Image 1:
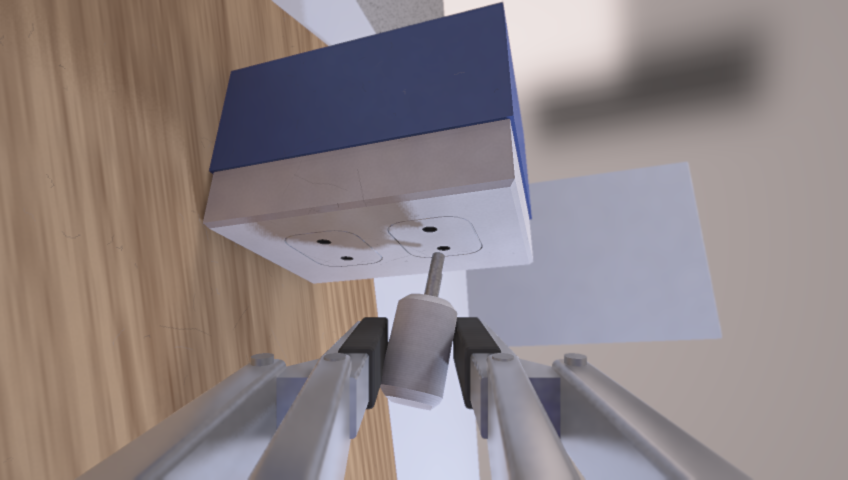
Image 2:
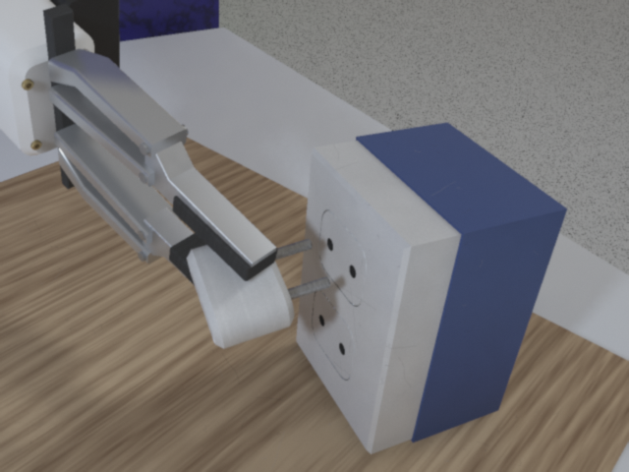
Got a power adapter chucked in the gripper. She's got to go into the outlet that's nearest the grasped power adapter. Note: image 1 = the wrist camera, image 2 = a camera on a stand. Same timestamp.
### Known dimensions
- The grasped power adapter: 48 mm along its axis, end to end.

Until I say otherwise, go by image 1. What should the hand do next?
Swing the power adapter's rear end 11.1 degrees to the right and 2.2 degrees further from the camera, pivoting on its tip. Turn it 17.1 degrees anticlockwise, as seen from its rear end. Then push it straight in.
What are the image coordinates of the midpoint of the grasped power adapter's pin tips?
(438, 263)
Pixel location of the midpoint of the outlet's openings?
(437, 239)
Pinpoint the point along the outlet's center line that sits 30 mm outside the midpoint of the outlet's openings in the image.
(437, 320)
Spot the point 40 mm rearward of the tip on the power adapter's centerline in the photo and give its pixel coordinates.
(414, 377)
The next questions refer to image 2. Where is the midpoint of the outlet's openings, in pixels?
(341, 257)
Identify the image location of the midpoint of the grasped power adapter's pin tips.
(319, 262)
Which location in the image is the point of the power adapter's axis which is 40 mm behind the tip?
(221, 293)
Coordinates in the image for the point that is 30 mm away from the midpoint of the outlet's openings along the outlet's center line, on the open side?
(271, 274)
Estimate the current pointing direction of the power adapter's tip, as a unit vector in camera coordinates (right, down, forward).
[0.93, -0.29, 0.23]
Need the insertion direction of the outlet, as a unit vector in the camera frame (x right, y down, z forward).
[0.90, -0.19, 0.40]
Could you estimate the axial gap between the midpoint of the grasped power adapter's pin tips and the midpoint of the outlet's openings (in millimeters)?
9.6 mm
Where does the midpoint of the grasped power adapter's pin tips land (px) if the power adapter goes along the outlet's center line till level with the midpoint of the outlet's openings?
(341, 257)
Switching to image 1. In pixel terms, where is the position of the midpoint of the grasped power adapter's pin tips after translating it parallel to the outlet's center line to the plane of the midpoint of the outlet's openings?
(437, 239)
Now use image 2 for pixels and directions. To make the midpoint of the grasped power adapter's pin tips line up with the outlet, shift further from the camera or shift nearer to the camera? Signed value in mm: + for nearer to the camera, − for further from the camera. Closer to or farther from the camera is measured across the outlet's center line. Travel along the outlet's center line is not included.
-0.2
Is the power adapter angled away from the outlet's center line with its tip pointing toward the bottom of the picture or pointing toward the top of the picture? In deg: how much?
Up, 4.4 degrees
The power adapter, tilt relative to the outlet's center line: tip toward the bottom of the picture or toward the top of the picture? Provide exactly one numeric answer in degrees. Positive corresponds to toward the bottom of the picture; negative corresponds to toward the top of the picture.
-4.4
